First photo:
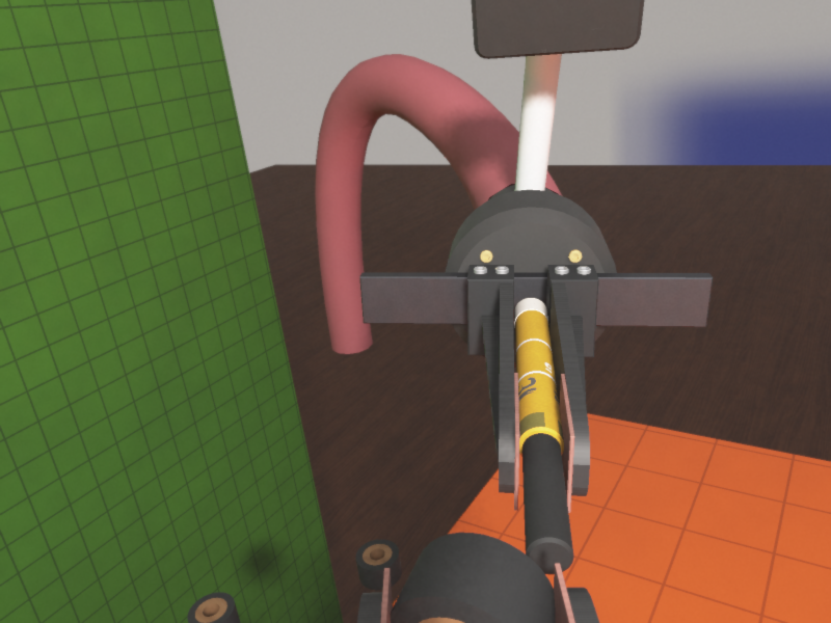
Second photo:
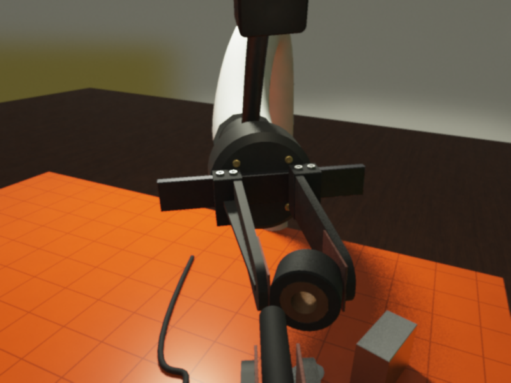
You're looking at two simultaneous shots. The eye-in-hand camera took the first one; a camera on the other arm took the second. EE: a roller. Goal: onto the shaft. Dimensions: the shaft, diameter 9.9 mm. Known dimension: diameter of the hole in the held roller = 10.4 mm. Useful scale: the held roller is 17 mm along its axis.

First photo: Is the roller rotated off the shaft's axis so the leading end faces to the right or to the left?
right
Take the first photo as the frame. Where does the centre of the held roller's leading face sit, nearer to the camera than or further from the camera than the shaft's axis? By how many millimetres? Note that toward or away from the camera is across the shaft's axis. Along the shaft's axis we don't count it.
0.8 mm further
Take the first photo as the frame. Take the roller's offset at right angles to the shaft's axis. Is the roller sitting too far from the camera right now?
Yes
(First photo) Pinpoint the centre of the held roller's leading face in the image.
(485, 588)
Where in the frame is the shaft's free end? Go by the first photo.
(549, 558)
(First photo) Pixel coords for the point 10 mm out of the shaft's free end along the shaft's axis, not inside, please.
(552, 596)
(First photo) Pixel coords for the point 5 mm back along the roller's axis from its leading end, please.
(478, 607)
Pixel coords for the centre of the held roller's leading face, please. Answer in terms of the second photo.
(303, 302)
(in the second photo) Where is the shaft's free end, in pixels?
(272, 315)
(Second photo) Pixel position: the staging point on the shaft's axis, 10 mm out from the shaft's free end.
(270, 298)
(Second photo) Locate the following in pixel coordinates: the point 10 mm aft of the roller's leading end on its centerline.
(306, 288)
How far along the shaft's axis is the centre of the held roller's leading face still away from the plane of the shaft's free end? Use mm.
8.0 mm
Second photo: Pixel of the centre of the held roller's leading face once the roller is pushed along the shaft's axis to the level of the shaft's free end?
(306, 316)
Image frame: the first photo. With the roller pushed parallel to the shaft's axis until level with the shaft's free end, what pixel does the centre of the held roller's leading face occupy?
(486, 559)
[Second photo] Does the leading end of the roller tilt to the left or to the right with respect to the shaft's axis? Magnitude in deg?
14 deg left
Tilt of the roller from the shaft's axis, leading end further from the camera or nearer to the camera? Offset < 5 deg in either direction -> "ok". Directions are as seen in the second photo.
ok
